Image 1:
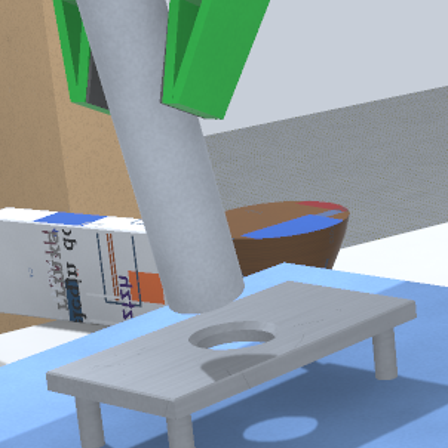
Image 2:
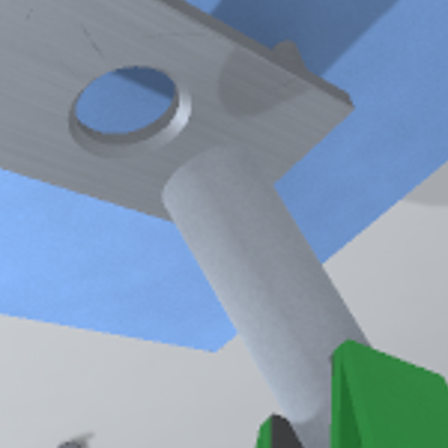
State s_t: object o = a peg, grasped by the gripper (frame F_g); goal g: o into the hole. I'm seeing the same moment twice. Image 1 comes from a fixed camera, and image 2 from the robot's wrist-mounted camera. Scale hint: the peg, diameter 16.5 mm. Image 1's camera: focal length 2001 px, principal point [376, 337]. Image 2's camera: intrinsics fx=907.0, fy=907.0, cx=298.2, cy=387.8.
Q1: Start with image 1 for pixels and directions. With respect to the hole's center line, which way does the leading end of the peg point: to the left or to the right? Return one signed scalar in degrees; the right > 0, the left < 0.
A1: 9
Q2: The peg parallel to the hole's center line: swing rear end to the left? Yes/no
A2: no
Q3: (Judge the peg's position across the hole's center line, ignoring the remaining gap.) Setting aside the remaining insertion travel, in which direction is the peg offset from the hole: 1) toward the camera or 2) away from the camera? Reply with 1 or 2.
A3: 1
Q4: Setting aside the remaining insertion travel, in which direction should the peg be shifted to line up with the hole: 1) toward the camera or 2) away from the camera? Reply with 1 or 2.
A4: 2
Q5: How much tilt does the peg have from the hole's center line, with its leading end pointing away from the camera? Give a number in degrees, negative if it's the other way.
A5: 10
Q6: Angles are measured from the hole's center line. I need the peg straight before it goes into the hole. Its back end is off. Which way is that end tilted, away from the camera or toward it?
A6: Toward the camera.
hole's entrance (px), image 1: [235, 334]
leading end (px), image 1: [206, 294]
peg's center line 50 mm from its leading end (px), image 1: [142, 73]
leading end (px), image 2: [208, 178]
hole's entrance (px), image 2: [130, 114]
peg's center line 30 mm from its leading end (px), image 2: [300, 333]
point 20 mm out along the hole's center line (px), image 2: [165, 212]
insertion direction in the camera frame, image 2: [-0.33, -0.86, 0.39]
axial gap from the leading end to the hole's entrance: 12 mm
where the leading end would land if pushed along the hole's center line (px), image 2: [187, 122]
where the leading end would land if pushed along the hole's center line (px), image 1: [212, 349]
